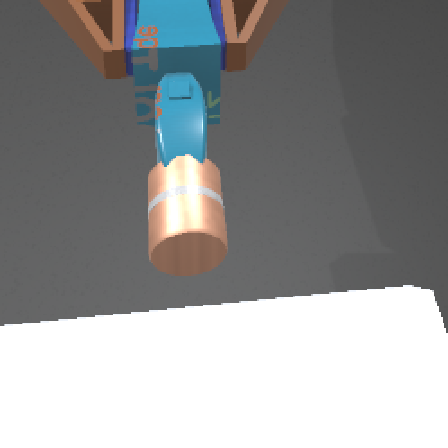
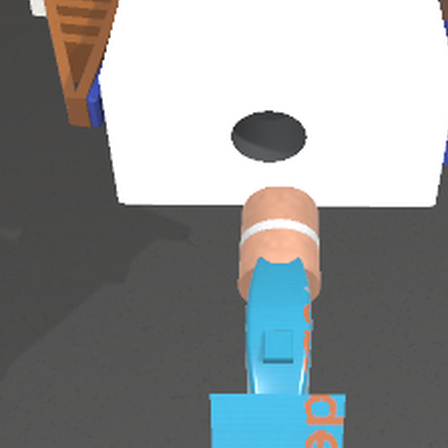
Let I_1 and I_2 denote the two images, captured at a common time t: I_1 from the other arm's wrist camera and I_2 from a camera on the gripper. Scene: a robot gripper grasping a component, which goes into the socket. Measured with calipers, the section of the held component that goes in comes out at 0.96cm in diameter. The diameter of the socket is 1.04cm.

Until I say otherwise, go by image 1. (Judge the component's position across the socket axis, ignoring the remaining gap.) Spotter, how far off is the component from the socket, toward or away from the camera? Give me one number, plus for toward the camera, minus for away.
-0.7 mm
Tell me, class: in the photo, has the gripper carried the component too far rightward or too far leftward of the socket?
It has carried it too far leftward.
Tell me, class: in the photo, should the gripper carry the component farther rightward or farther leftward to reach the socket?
It should carry it farther rightward.
